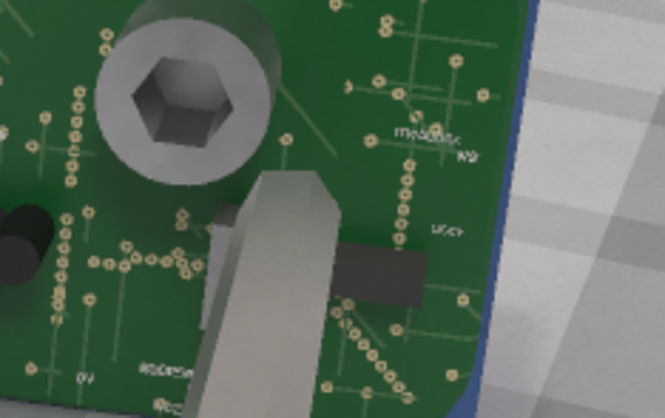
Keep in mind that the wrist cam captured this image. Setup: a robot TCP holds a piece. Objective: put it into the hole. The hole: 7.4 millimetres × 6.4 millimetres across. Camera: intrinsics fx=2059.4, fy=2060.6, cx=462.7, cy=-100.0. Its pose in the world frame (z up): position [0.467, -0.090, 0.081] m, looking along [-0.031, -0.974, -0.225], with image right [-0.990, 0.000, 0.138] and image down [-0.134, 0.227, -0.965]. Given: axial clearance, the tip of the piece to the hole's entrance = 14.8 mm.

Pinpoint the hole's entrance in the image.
(182, 102)

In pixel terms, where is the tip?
(290, 210)

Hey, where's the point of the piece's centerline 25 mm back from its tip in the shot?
(251, 386)

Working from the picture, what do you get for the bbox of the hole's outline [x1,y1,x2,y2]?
[133, 57, 231, 147]

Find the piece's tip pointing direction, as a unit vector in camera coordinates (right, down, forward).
[0.00, -0.23, 0.97]

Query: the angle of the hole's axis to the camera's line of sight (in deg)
20°

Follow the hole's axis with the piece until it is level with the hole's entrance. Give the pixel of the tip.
(307, 133)

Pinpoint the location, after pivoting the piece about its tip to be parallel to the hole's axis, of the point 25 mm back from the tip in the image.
(251, 386)

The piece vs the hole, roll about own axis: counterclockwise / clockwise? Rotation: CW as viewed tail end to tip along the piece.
Counterclockwise

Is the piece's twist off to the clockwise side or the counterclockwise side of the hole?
counterclockwise

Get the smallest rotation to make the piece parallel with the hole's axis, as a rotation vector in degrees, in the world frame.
[0, 0, 0]

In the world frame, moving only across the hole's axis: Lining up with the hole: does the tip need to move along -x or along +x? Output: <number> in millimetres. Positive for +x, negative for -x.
9.1

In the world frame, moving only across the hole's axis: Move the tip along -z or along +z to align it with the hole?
+z

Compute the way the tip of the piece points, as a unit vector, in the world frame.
[0.00, -1.00, 0.00]

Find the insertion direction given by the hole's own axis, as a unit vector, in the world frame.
[0.00, -1.00, 0.00]

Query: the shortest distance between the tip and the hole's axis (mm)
9.1 mm
